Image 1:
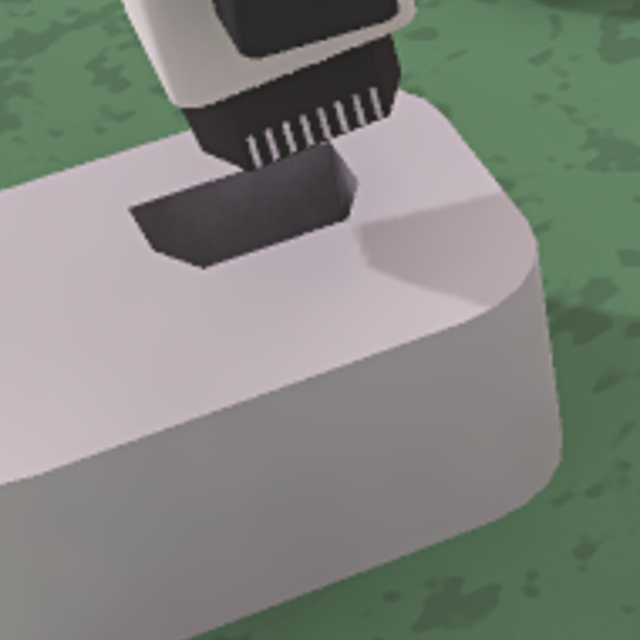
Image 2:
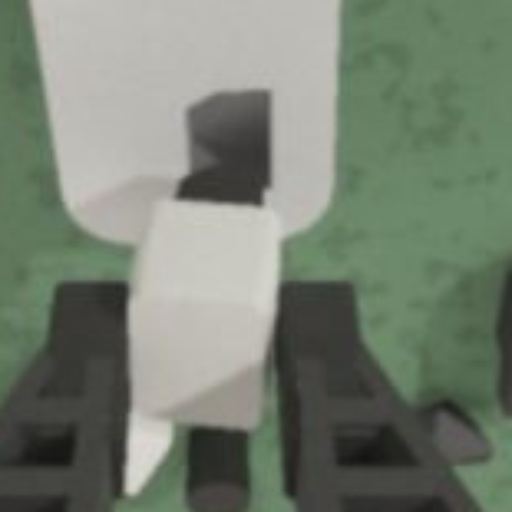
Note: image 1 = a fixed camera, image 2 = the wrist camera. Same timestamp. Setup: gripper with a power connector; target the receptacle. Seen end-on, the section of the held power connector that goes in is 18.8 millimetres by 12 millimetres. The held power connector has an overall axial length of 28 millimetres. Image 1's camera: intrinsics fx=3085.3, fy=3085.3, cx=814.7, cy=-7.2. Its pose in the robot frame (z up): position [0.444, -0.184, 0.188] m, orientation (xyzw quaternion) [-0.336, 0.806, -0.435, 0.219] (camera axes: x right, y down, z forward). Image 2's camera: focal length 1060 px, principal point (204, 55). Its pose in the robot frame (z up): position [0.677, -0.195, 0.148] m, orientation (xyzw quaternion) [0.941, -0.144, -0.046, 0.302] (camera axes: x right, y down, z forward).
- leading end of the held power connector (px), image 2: (221, 218)
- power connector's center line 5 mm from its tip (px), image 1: (286, 64)
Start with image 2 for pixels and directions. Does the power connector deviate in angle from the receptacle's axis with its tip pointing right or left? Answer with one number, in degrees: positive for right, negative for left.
7
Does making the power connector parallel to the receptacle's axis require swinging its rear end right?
yes
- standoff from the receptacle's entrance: 10 mm
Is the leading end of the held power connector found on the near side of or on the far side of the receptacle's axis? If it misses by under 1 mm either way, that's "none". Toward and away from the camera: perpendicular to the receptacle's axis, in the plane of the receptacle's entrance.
far side
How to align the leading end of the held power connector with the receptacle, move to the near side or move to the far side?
near side
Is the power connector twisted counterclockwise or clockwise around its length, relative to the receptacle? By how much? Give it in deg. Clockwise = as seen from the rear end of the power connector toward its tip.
clockwise, 2°
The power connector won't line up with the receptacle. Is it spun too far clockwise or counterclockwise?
It's spun 2° too far clockwise.
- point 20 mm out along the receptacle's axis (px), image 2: (232, 241)
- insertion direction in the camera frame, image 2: [0.00, -0.58, 0.81]
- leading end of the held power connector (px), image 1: (299, 105)
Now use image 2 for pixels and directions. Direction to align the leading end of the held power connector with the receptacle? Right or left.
right
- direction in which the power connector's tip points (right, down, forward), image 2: [0.12, -0.48, 0.87]
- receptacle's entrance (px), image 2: (229, 142)
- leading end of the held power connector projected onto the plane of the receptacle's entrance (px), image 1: (315, 197)
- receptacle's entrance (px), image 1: (252, 208)
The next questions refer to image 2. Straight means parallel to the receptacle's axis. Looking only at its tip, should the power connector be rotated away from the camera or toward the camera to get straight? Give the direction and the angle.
Toward the camera, 7°
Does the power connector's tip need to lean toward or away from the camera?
It needs to lean toward the camera.
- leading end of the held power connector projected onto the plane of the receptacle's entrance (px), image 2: (220, 171)
